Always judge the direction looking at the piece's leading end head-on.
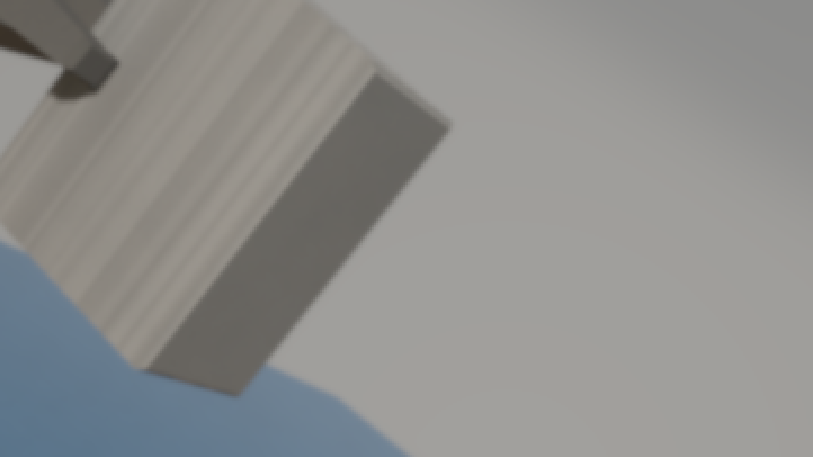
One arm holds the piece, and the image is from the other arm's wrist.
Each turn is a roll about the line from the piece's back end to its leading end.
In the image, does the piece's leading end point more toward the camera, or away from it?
toward
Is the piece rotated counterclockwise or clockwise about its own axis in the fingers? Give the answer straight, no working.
counterclockwise
